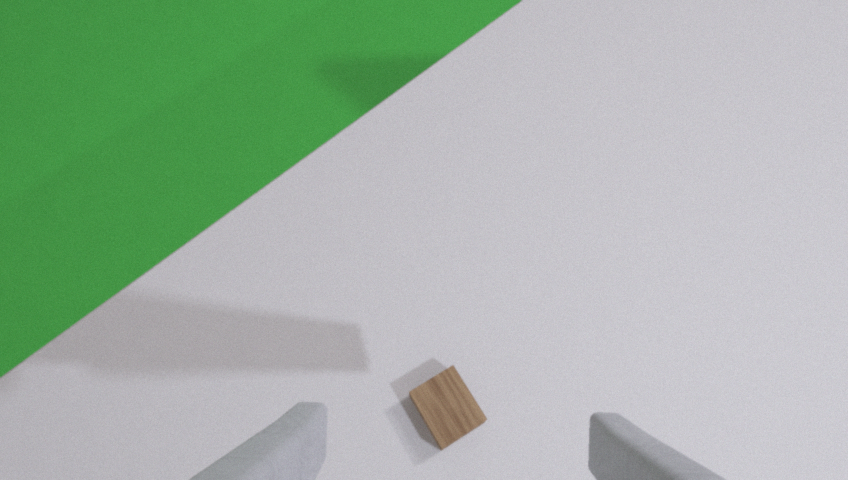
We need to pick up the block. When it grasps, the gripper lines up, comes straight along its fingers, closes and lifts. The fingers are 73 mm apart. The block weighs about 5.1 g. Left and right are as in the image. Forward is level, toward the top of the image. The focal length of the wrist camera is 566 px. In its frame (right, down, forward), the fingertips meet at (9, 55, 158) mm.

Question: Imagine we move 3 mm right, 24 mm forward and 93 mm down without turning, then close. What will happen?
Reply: It slips out of the fingers as they lift.

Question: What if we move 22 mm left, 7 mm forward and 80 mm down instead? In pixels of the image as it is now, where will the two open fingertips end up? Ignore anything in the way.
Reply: (302, 439) and (480, 445)

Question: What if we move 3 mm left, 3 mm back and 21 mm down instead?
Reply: (326, 452) and (561, 460)

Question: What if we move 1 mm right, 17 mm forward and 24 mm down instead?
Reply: (343, 388) and (563, 395)
